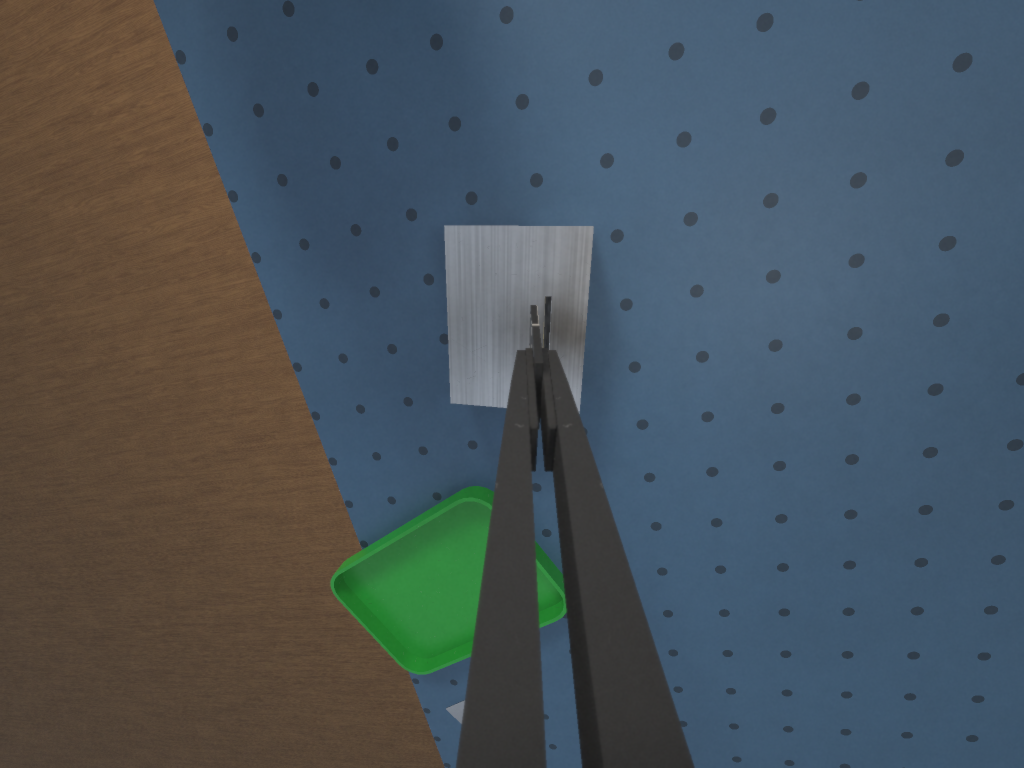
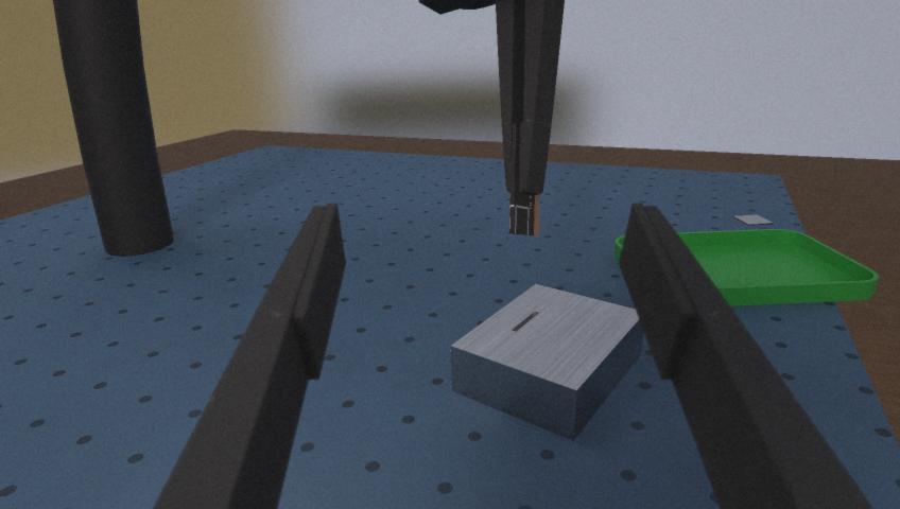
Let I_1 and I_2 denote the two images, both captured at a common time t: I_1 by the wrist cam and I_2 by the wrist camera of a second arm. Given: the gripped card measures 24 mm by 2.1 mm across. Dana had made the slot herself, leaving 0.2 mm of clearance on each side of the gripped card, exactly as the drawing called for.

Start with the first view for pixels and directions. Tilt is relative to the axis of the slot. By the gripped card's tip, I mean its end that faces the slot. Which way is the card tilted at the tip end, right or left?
Left

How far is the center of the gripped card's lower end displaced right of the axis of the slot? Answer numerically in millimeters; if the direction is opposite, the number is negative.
-0.3

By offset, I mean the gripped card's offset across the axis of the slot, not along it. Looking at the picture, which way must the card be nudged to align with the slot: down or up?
Down

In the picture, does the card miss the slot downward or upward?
It misses upward in the picture.

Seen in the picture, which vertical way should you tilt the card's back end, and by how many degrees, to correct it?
Up, 19.6°

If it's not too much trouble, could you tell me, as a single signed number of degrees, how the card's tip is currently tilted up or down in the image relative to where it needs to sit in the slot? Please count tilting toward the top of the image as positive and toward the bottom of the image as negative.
+19.6°
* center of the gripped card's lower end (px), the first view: [532, 337]
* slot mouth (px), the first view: [547, 324]
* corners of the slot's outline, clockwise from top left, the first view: [545, 296], [551, 296], [548, 351], [543, 350]
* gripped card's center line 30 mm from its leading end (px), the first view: [537, 394]
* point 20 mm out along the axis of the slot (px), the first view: [542, 332]
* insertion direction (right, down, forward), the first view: [0.18, -0.31, 0.93]
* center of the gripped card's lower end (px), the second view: [524, 235]
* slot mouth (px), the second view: [525, 320]
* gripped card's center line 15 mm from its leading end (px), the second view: [525, 203]
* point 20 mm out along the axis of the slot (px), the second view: [526, 284]
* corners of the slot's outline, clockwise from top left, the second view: [511, 329], [535, 310], [539, 311], [515, 331]
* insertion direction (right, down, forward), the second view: [0.03, 0.93, 0.37]
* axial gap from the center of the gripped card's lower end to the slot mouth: 47.4 mm
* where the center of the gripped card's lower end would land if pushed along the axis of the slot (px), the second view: [522, 323]
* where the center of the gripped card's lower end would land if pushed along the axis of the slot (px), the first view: [546, 315]
